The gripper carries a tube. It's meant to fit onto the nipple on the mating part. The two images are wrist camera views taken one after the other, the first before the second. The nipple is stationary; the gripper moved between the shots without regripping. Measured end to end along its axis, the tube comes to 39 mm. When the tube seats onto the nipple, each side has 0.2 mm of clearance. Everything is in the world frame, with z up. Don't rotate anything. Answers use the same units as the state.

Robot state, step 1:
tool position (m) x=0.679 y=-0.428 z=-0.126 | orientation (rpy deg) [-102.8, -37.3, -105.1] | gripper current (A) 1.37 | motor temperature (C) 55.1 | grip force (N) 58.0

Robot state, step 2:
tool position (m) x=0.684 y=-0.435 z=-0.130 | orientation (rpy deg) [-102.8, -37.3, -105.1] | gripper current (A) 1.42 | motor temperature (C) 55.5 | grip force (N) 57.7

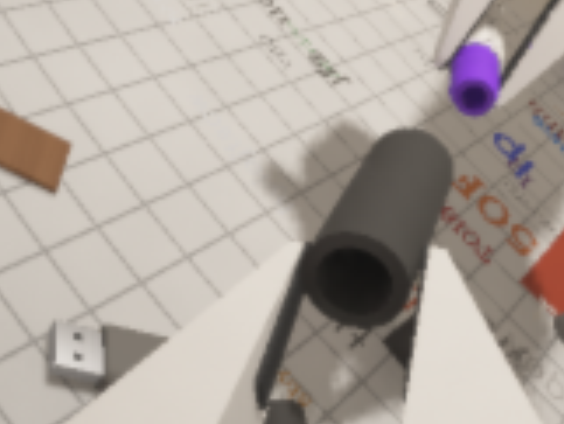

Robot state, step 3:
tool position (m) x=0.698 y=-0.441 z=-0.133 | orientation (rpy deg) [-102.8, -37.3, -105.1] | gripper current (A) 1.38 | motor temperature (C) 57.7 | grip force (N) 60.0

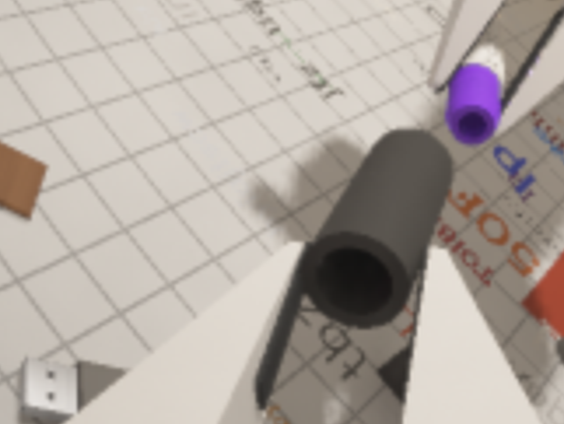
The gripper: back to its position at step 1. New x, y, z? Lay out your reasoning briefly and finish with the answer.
Now at x=0.698 y=-0.441 z=-0.133
Move by x=-0.019 y=0.013 z=0.007
x: 0.698 - 0.019 = 0.679
y: -0.441 + 0.013 = -0.428
z: -0.133 + 0.007 = -0.126
=> x=0.679 y=-0.428 z=-0.126
